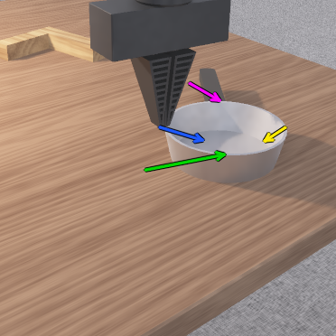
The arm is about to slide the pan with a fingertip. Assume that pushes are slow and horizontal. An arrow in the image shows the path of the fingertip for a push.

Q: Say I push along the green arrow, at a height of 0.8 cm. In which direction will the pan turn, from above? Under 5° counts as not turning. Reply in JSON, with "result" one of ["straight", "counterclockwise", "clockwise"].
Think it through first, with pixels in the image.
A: The push goes from [145, 169] to [224, 154].
In the image, it goes mostly right.
The center of mass is at [222, 141].
The push's line passes below the center of mass.
Pushing right, below the center of mass, turns it counterclockwise.
Answer: {"result": "counterclockwise"}
